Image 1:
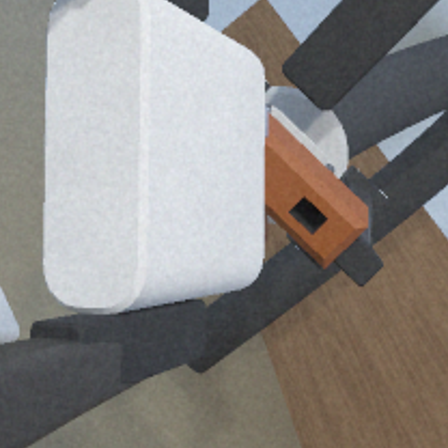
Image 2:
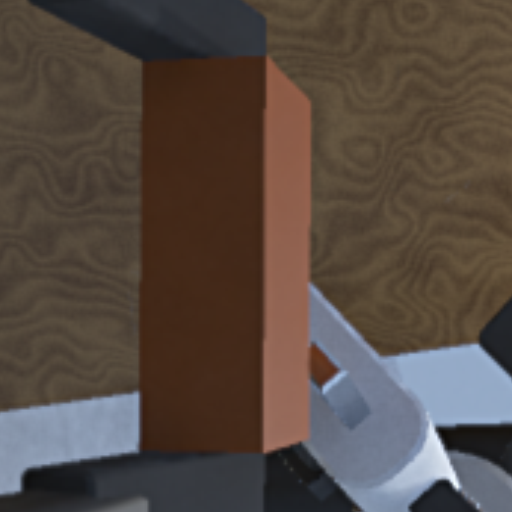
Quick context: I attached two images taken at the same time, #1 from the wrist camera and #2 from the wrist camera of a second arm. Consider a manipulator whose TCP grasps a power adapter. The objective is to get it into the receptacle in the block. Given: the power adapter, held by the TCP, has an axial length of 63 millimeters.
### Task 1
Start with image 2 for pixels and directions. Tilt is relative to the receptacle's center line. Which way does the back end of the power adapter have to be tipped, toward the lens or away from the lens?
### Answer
Away from the lens
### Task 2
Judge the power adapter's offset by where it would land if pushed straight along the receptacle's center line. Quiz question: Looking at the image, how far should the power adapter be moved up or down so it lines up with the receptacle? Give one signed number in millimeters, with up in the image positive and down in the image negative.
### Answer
+2.7 mm
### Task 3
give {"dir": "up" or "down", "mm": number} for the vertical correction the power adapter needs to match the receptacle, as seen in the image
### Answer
{"dir": "up", "mm": 2.7}
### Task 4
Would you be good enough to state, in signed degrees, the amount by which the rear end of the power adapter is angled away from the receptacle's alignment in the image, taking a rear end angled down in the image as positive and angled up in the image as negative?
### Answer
+18.6°
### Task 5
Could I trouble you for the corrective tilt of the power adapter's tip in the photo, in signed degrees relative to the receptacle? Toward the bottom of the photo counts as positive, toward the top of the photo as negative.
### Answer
+18.6°
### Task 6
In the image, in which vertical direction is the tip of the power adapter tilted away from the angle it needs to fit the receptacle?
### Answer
Up
